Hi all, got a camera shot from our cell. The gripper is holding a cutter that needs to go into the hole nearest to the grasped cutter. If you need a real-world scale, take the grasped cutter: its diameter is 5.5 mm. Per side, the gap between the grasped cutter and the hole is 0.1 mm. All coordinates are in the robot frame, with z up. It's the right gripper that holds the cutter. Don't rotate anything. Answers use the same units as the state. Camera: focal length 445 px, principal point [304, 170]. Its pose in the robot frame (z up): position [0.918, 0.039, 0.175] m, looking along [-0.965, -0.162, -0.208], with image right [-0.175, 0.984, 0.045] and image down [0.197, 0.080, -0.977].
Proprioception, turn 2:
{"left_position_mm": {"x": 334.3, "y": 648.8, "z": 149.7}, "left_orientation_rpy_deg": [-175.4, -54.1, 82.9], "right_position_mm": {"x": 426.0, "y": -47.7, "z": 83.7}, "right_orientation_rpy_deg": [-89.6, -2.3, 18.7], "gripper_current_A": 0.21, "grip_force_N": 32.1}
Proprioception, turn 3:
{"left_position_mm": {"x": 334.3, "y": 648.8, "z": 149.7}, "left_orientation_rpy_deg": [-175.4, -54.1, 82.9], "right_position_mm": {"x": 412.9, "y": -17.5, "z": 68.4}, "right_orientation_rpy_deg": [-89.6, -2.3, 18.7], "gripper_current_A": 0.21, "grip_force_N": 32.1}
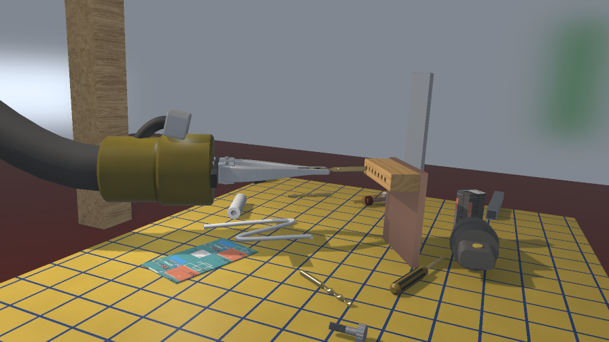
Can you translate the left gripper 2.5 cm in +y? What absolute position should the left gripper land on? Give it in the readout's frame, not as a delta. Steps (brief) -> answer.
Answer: Now at {"x": 334.3, "y": 648.8, "z": 149.7}
Move by {"x": 0.0, "y": 25.0, "z": 0.0}
x: 334.3 + 0.0 = 334.3
y: 648.8 + 25.0 = 673.8
z: 149.7 + 0.0 = 149.7
Final answer: {"x": 334.3, "y": 673.8, "z": 149.7}
